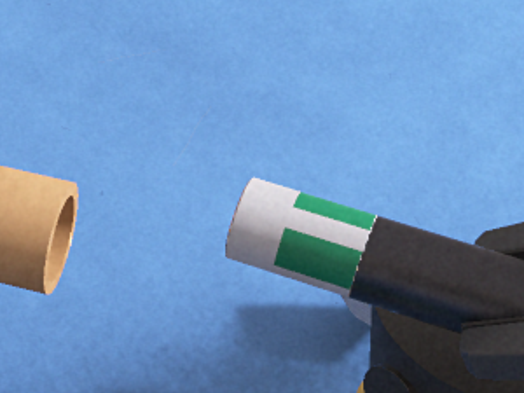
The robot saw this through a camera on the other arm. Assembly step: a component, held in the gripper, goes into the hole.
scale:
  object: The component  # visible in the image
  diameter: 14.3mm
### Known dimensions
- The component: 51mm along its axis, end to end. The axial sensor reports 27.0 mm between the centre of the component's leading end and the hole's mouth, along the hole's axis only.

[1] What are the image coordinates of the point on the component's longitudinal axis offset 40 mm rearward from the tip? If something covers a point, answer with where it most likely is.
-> [476, 292]
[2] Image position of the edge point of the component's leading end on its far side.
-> [242, 219]
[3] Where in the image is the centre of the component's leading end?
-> [238, 217]
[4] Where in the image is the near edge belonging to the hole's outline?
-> [52, 237]
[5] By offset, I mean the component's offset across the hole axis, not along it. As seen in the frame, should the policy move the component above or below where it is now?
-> Below
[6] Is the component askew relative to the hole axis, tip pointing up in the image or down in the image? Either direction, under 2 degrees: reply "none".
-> up
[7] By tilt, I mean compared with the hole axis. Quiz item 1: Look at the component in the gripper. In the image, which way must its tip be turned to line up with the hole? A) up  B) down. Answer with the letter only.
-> B
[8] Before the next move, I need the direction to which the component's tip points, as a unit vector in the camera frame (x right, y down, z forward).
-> [-0.90, -0.32, 0.29]
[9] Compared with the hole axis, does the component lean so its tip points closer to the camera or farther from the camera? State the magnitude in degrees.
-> farther, 4 degrees
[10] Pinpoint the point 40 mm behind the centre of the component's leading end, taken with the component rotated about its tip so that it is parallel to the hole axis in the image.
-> [481, 272]
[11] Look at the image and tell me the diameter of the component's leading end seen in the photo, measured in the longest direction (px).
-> 84 px
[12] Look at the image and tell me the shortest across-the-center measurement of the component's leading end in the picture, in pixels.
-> 11 px
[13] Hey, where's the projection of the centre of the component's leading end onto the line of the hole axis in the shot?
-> [219, 276]
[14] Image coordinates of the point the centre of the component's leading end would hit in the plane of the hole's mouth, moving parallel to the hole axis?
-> [84, 182]
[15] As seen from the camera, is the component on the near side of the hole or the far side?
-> far
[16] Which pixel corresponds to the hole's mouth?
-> [61, 238]
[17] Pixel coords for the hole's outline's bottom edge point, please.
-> [51, 281]
